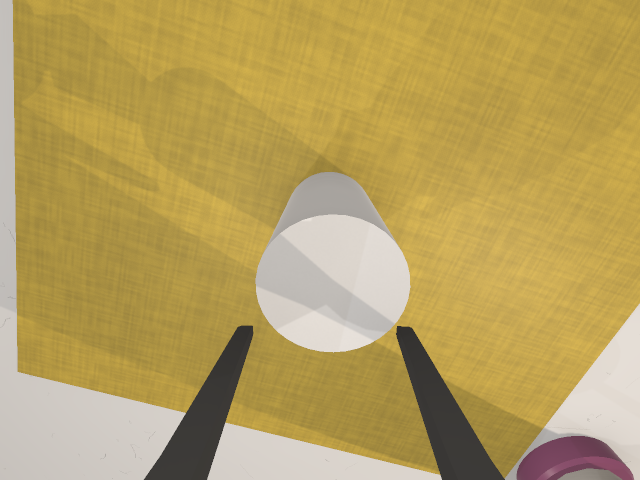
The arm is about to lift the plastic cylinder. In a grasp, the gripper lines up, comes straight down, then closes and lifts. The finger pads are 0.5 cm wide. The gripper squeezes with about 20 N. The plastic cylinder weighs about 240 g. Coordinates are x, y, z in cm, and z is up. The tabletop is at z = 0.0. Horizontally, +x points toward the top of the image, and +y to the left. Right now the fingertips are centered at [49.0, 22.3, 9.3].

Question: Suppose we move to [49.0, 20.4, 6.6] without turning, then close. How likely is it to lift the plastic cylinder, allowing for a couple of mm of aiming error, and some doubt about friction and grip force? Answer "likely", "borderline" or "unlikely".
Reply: unlikely

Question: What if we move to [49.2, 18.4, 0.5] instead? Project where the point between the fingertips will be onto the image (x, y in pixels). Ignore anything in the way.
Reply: [380, 250]

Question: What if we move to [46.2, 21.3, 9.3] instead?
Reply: [345, 381]

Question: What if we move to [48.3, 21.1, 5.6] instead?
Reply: [345, 300]

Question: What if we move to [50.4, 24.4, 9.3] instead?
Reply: [273, 300]

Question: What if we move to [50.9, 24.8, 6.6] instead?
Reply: [273, 263]

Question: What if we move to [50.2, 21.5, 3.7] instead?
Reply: [337, 254]

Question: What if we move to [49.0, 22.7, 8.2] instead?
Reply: [316, 316]
